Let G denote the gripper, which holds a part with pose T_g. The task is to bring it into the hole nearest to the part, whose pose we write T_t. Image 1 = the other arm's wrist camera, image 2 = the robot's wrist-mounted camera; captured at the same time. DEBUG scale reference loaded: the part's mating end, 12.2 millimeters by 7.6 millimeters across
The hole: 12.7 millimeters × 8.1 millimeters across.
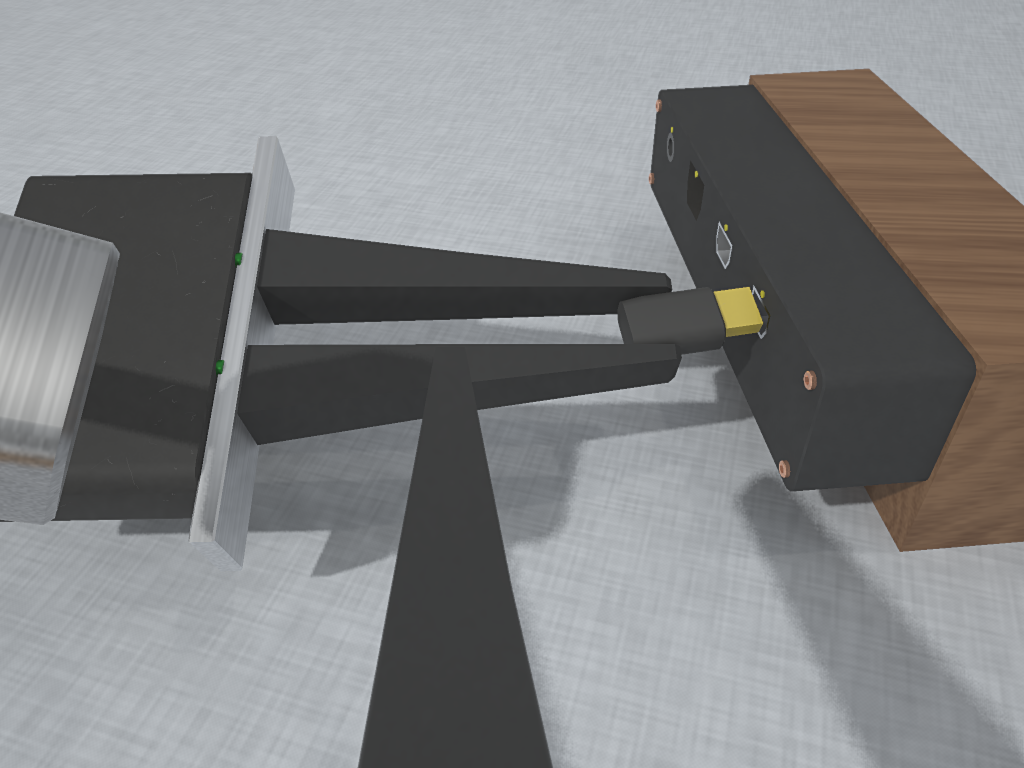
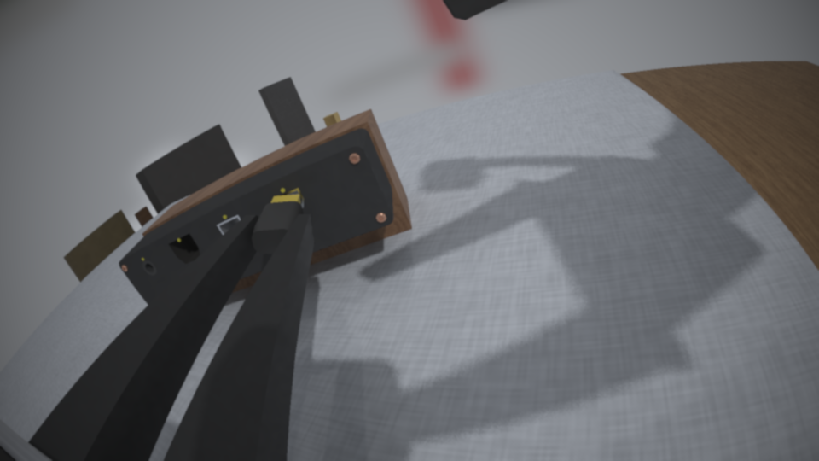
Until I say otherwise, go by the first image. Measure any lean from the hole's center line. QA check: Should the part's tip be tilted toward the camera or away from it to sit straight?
The tip should be tilted 3.2° toward the camera.
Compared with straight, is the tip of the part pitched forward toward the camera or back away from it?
The tip is pitched back away from the camera.
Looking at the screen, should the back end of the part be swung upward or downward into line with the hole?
upward
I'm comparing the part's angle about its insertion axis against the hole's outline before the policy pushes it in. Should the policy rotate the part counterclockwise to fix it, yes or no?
Yes.
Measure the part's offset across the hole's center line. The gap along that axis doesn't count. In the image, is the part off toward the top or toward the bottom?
Top
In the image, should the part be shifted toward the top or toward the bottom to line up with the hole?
Toward the bottom
